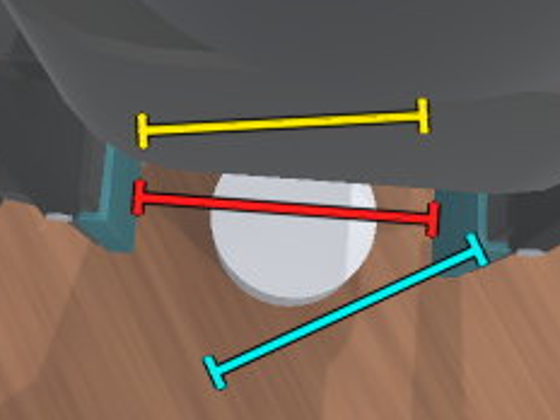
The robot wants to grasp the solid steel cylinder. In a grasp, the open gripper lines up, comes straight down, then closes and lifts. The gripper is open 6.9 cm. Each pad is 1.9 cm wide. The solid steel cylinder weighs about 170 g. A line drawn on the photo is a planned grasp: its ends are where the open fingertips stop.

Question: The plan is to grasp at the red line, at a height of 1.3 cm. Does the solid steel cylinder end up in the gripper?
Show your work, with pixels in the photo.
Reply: Open fingertips: (138, 197) and (433, 219)
Way in: clear.
The fingers overlap it by 0.7 cm from their tips.
Width at the pads: 3.7 cm
Once gripped, the pads press on it head-on.
Weight: about 170 g
Center of mass: (291, 223), 0.3 cm horizontally from the middle of where it's gripped
The pads can hold that.
Answer: Yes
